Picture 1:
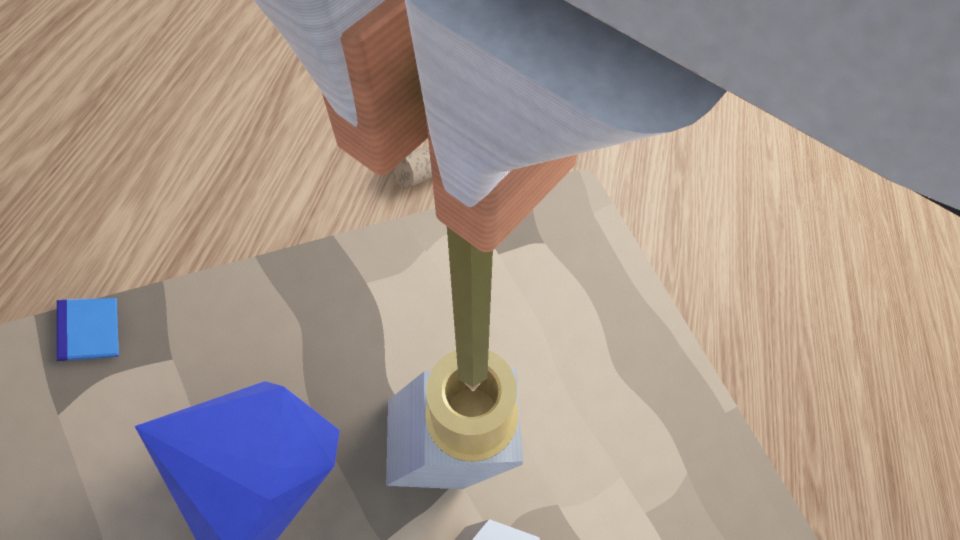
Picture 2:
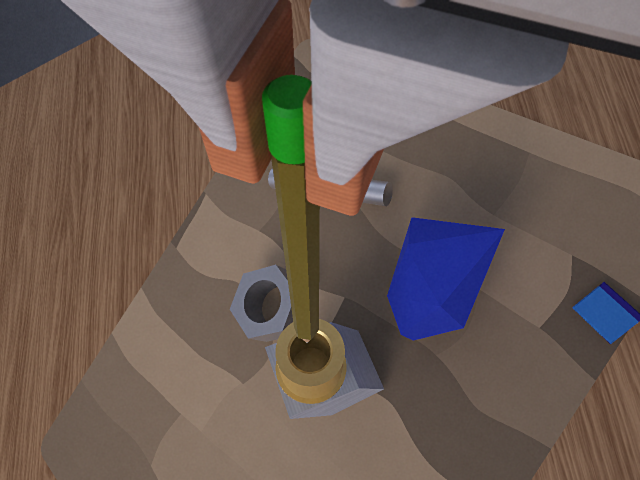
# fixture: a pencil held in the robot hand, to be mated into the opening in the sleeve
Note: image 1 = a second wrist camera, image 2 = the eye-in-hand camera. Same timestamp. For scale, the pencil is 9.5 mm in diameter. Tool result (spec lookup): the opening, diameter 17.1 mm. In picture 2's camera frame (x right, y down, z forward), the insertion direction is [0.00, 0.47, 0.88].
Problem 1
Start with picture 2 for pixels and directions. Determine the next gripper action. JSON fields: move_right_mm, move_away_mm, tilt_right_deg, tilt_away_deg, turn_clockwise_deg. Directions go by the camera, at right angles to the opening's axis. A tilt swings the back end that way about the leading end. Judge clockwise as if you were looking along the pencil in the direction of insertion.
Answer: {"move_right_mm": 1.0, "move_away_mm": -2.0, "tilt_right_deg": 0, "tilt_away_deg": 0, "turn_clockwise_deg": 0}
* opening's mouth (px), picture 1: (471, 389)
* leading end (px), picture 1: (472, 389)
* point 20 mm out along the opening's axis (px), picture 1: (471, 368)
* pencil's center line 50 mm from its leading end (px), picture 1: (471, 324)
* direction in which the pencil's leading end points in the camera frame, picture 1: [0.00, 0.47, 0.88]
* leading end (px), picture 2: (307, 341)
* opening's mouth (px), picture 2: (310, 350)
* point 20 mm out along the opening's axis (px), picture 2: (309, 336)
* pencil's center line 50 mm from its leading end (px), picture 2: (304, 295)
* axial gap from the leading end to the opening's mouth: 7 mm
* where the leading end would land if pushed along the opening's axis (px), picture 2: (307, 346)
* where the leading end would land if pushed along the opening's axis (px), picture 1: (472, 396)
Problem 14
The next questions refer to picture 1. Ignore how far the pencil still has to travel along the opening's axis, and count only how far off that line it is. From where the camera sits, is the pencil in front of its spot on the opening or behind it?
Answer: in front
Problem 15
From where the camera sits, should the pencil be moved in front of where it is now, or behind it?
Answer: behind
